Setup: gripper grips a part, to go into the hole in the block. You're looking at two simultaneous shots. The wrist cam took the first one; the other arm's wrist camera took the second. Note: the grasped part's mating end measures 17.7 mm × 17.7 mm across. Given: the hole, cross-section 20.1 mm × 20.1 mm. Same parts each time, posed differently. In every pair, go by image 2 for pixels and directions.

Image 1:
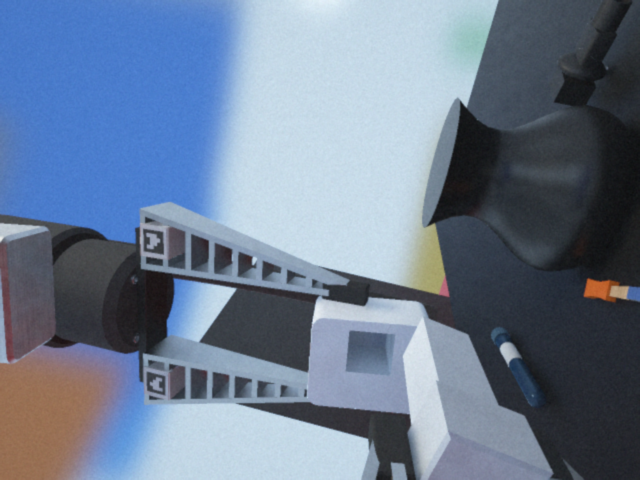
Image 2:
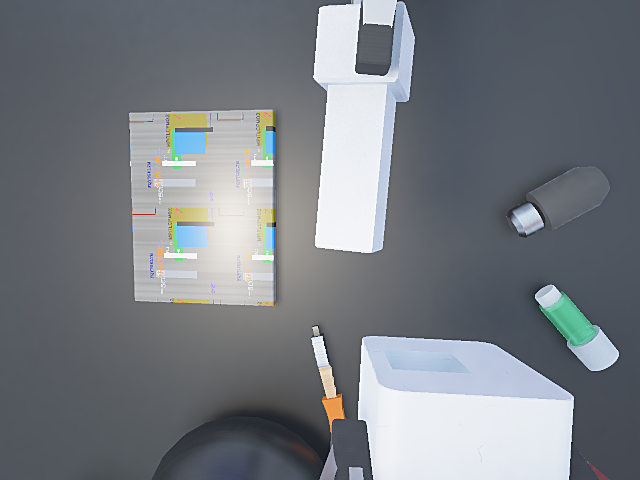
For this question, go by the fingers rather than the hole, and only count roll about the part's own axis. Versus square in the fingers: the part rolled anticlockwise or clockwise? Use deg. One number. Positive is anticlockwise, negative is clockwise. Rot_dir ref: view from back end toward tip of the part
-17
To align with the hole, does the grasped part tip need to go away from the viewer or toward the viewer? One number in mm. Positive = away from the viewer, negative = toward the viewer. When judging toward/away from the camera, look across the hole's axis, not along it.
-17.5
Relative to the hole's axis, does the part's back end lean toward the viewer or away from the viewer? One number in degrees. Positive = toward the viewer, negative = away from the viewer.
+3
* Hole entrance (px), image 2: (423, 360)

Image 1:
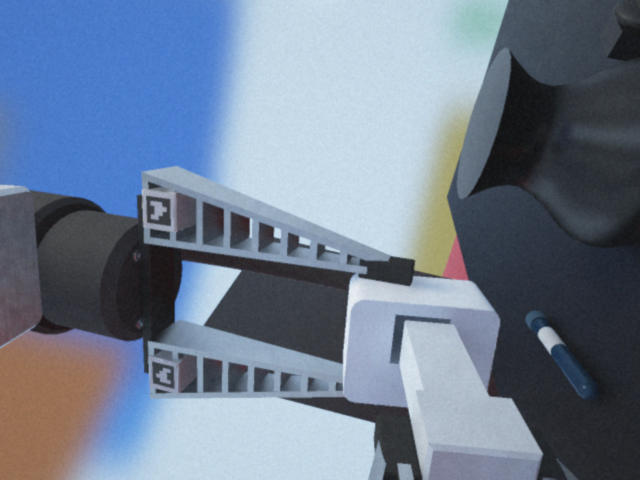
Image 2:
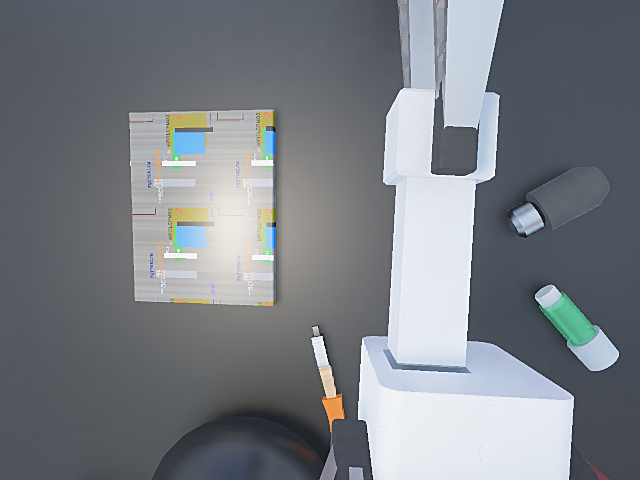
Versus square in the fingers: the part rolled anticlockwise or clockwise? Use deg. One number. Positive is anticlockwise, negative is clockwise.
0
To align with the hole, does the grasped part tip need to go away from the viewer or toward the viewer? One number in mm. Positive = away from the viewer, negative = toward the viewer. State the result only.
-2.3
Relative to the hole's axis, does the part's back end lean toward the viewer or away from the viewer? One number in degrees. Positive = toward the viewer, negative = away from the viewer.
0
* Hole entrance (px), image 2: (423, 360)
